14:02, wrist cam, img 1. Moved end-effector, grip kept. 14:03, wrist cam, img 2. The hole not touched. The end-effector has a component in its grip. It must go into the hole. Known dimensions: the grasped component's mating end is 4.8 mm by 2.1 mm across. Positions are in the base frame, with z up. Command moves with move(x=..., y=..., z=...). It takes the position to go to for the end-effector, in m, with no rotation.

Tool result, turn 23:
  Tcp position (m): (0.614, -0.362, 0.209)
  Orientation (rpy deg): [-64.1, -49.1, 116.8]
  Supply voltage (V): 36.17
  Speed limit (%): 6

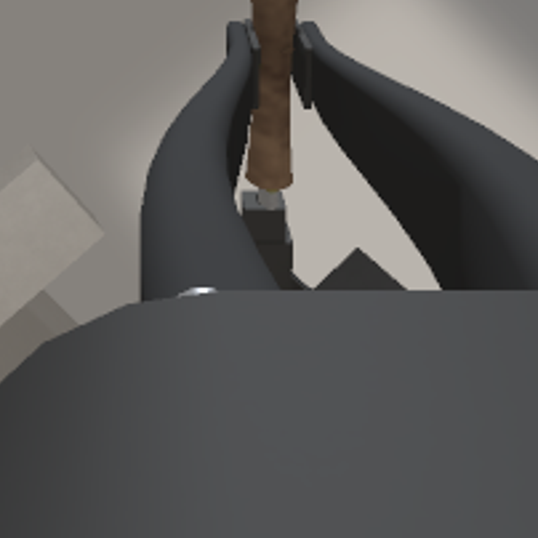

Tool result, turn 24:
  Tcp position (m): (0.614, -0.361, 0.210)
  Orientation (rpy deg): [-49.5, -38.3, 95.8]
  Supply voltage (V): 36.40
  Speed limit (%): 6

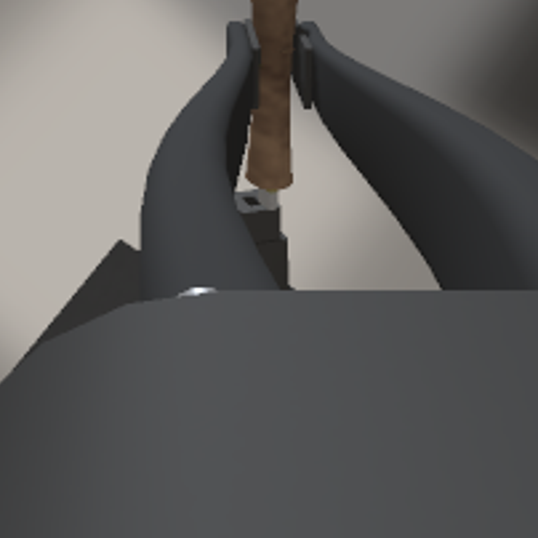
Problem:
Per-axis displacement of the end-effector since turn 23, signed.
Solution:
(0.000, 0.001, 0.001)
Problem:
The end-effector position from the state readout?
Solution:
(0.614, -0.361, 0.210)
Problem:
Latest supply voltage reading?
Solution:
36.40 V
